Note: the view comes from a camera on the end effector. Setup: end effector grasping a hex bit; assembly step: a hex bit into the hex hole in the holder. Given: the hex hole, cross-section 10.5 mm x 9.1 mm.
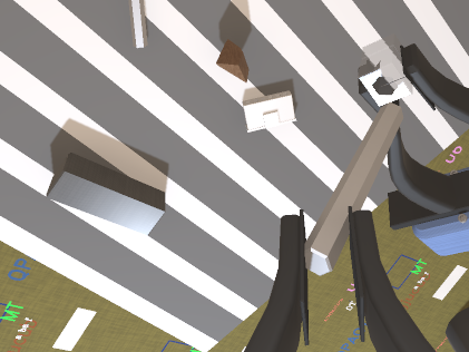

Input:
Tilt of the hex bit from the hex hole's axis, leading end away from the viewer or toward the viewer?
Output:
Away
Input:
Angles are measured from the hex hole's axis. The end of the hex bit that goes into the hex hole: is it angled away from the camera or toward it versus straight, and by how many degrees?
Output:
Away from the camera, 7°
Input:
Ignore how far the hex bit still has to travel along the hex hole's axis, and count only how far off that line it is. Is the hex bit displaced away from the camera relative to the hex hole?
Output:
Yes
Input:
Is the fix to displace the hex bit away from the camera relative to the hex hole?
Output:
No
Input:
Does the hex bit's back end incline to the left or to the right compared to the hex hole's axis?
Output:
Left
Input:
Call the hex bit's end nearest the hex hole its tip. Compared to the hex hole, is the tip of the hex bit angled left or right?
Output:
Right.
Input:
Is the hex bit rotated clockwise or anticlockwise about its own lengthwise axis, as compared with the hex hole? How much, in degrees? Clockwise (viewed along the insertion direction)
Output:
14° clockwise
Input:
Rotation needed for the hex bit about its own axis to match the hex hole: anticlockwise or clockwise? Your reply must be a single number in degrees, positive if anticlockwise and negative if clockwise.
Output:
14
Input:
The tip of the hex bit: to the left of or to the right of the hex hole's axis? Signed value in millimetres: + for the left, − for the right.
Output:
-3.6
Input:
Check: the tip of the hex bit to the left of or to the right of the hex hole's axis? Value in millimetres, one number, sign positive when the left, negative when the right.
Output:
-3.6
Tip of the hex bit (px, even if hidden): [392, 111]
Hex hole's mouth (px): [385, 86]
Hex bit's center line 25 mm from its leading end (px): [373, 148]
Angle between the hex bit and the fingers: 25°
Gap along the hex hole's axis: 8.7 mm
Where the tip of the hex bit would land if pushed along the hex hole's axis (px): [393, 97]
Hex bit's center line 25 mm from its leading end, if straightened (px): [389, 158]
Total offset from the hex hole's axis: 6.8 mm
